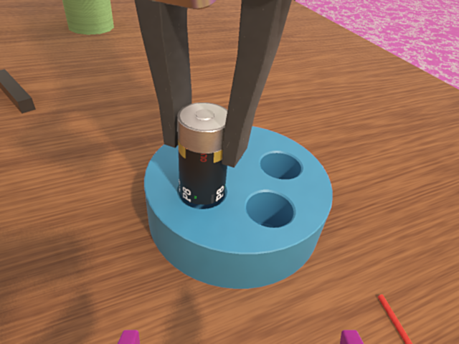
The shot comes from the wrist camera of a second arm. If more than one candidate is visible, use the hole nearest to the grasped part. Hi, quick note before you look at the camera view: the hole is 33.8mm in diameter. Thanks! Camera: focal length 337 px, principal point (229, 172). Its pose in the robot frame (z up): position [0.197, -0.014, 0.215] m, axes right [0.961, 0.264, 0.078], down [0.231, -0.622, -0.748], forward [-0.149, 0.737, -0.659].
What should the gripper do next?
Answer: It's lined up and straight, so push it straight in.
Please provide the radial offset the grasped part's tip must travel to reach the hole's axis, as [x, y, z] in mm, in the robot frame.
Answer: [0.0, 0.0, 0.0]
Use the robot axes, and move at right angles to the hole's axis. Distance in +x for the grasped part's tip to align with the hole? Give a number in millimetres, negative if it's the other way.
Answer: 0.0
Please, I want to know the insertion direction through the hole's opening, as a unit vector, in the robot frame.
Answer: [0.00, 0.00, -1.00]
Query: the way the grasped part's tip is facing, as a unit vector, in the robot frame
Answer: [0.00, 0.00, -1.00]
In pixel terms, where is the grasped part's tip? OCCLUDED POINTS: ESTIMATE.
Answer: (202, 188)
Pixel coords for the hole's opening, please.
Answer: (202, 190)
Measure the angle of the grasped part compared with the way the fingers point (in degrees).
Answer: 0 degrees
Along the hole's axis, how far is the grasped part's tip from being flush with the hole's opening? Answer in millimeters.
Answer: 2.3 mm
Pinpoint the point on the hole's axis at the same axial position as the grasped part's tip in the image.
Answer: (202, 188)
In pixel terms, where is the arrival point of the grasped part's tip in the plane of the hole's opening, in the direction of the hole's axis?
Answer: (202, 190)
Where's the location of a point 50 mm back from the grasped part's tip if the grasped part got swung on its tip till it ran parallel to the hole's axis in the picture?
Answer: (204, 131)
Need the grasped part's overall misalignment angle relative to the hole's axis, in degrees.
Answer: 0 degrees
